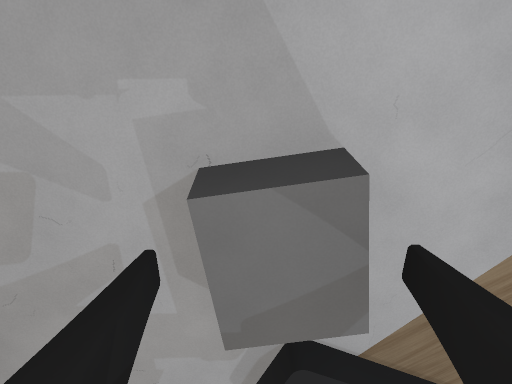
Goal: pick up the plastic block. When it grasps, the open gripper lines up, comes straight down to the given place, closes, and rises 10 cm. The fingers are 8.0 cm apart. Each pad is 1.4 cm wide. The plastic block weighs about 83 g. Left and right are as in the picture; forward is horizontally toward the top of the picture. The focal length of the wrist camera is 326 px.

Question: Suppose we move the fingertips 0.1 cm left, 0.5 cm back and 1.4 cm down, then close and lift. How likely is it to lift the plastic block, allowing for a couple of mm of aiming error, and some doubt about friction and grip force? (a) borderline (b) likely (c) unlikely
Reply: b

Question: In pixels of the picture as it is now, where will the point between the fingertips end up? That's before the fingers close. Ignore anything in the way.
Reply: [276, 252]

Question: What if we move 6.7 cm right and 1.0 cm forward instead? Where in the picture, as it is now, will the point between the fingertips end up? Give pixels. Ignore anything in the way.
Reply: [496, 234]

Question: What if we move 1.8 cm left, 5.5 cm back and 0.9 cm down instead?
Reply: [233, 358]

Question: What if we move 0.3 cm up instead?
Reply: [283, 269]

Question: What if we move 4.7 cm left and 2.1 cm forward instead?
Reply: [124, 207]

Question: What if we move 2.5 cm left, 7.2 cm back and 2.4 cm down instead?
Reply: [221, 355]
